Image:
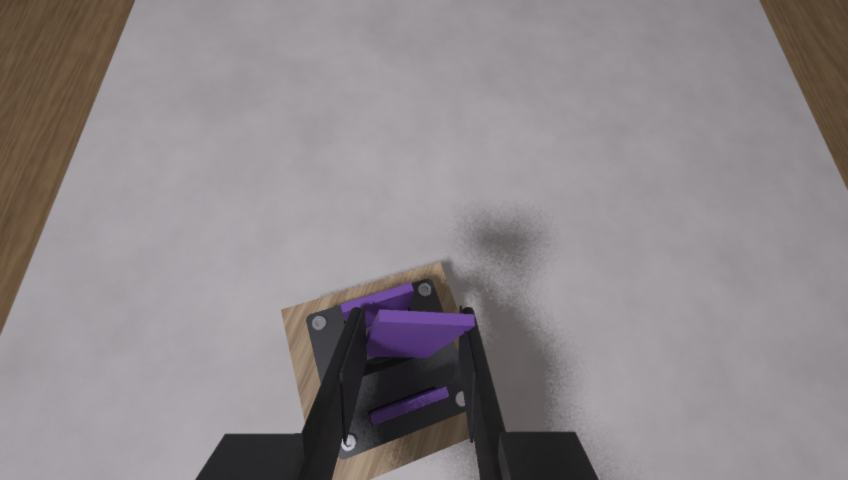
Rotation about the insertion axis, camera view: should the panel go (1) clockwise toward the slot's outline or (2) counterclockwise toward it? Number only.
2
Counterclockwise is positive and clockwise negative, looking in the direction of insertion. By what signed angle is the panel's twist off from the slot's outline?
-19°
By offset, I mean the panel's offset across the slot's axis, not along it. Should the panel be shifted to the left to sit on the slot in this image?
Yes
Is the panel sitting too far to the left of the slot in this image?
No
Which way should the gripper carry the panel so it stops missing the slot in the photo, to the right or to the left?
It should carry it to the left.
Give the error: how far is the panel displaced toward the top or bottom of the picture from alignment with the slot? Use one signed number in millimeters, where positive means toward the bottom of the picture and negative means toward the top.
-1 mm
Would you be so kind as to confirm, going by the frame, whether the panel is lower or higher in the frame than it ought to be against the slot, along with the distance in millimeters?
Higher, 1 mm
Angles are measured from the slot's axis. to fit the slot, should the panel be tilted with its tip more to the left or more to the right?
right
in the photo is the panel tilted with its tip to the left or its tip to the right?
left
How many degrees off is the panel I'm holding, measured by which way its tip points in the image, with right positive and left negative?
-7°
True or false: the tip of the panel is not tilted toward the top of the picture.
True
